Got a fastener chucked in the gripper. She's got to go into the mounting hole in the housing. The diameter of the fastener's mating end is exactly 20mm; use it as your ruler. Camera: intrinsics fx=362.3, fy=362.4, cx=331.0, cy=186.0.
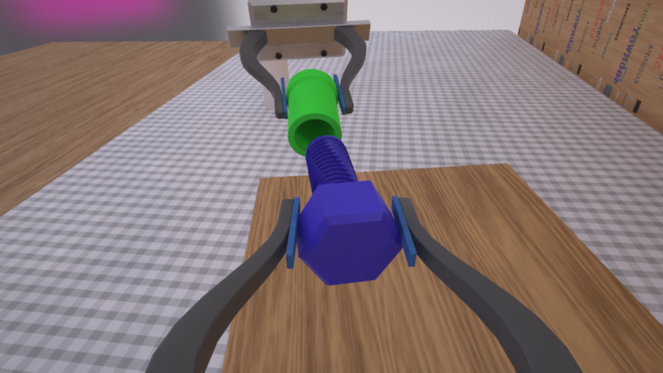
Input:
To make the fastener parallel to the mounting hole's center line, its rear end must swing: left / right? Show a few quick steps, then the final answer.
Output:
Tip at (325, 153)
50 mm back along its center line: (344, 221)
If it were straight, that would be at (334, 234)
The difference has a component of 11.3 px right
At about 2.73 px/mm, that's 11.3 / 2.73 = 4.1 mm
Its rear end leans asin(4.1 / 50) = 5° that way, so its tip points left
=> Left
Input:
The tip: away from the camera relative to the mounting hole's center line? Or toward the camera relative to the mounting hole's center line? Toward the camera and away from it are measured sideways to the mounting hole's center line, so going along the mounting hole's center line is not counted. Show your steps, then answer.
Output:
Tip at (325, 153), mounting hole at (314, 136)
Gap along the axis ≈ 11.3 mm
Pushed straight in, it lands at (324, 139)
Its miss has a component of 3.2 px away from the camera
Scale that way ≈ 1.67 px/mm
Offset = 3.2 / 1.67 = 1.9 mm
=> Away
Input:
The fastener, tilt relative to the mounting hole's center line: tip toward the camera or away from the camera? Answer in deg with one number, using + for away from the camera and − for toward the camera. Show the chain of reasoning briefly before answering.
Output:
If it were straight, the fastener would be seen about 37° from end-on
It's seen about 31° from end-on
Its rear end leans 37 - 31 = 6° toward the camera, so its tip points away from the camera
=> 6
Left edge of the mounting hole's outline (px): (294, 138)
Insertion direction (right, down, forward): [-0.08, -0.67, 0.73]
